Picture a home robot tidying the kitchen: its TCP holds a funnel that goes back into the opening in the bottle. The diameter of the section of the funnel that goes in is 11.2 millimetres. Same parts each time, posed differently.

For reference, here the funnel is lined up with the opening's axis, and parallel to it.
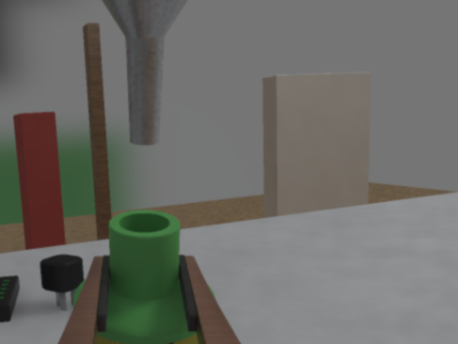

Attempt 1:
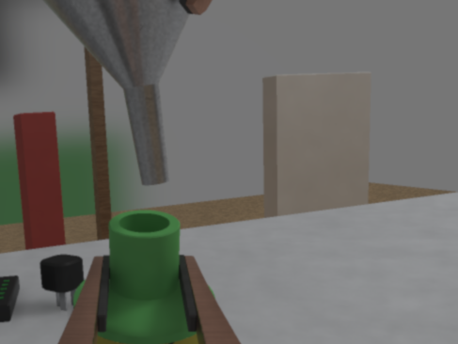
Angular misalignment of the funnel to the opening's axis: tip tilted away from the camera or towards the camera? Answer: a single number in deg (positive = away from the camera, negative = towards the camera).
-8
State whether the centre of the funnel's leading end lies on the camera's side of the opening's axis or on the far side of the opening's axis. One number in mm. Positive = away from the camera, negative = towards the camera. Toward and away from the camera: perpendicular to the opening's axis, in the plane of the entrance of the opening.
3.9
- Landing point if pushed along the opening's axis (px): (155, 218)

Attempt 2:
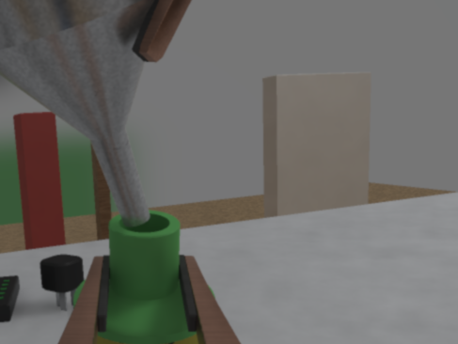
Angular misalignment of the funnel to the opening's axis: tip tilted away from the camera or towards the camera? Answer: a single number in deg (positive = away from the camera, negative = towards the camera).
5
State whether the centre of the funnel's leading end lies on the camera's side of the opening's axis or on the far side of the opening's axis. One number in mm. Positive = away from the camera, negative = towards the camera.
-1.1
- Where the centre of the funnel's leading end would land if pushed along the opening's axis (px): (136, 223)

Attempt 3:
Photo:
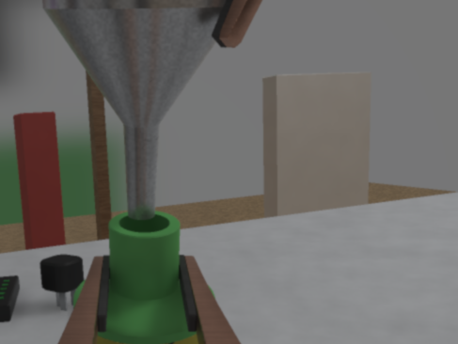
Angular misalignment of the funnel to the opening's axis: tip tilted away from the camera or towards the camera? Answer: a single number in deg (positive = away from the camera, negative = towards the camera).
0
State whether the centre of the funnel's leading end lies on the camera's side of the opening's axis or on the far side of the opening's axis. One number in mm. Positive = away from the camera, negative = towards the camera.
4.2
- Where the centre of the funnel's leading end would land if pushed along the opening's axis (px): (141, 217)

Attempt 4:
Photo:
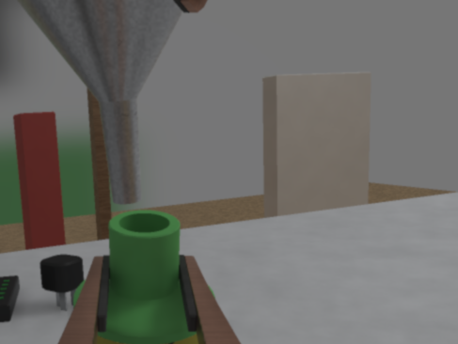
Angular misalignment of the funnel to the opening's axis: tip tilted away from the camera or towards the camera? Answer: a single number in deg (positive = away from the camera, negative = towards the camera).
-5
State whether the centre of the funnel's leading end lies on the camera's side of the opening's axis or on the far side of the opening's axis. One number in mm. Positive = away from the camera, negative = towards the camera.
-5.9
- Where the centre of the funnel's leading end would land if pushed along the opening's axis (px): (127, 229)

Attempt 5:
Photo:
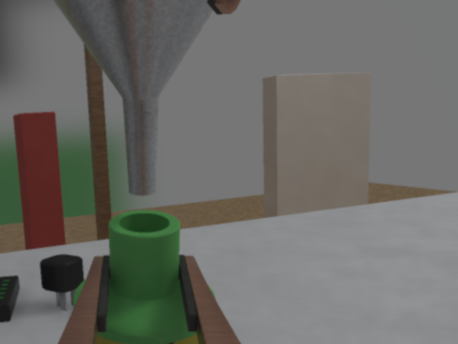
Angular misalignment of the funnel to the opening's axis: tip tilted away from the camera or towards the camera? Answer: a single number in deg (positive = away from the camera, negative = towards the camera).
-2
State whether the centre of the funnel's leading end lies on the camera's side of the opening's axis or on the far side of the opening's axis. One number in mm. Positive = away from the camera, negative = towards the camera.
5.2
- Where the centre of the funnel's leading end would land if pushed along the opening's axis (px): (142, 216)

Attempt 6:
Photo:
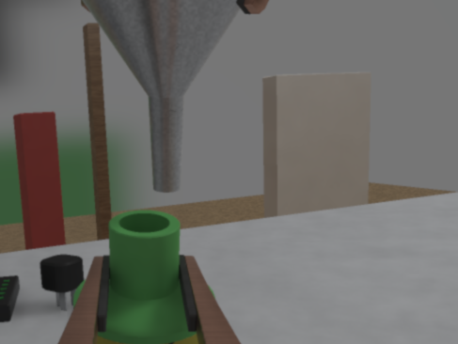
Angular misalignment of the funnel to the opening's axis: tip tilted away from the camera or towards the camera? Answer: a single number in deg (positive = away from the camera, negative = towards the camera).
-2
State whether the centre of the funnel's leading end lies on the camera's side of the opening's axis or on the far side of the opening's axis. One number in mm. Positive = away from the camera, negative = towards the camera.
8.9
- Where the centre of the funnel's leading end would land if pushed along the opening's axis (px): (166, 212)

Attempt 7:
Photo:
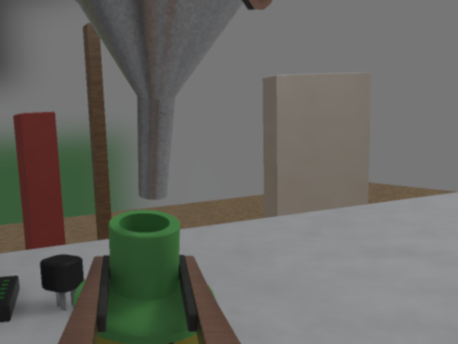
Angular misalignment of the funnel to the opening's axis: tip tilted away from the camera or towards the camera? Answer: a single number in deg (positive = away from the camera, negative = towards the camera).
0
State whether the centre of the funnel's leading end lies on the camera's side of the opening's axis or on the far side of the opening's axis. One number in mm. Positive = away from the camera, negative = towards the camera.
-3.3
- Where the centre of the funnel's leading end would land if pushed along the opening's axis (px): (152, 226)
